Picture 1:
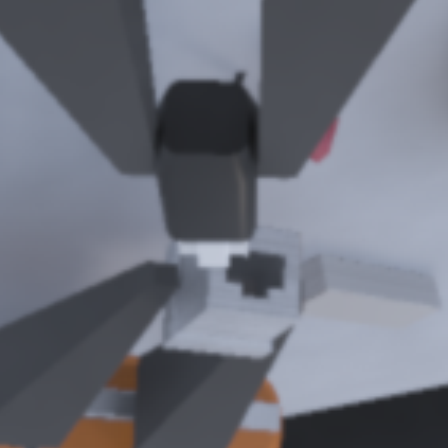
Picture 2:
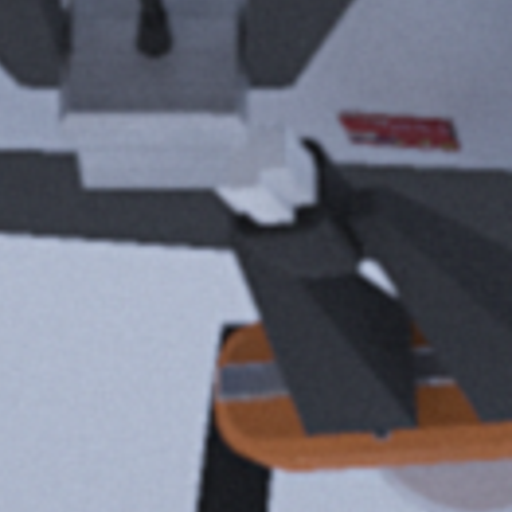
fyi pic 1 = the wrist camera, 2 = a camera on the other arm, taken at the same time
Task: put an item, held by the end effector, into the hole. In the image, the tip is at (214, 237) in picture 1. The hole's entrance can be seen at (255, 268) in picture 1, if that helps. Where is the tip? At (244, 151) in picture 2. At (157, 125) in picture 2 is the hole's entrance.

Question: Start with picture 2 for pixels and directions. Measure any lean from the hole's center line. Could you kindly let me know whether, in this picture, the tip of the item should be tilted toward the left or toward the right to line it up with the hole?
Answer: The tip should be tilted toward the right.

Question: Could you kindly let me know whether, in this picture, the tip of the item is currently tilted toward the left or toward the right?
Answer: The tip is tilted toward the left.
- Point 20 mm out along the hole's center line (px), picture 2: (159, 181)
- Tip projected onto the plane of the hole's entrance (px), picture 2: (247, 120)

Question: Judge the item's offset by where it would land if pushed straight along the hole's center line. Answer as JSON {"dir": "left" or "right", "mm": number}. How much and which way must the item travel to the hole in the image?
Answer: {"dir": "left", "mm": 12}
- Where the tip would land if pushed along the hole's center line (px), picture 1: (195, 256)
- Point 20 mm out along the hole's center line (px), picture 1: (299, 233)
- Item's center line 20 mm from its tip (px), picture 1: (211, 188)

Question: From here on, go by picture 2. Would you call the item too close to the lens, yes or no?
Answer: No

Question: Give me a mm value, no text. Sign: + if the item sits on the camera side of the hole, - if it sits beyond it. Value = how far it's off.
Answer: -1

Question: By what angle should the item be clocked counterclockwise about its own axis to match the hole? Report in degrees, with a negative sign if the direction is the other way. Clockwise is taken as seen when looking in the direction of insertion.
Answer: 1

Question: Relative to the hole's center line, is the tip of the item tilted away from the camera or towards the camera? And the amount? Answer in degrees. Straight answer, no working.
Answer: 2° towards
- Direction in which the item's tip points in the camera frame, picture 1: [-0.03, 0.41, 0.91]
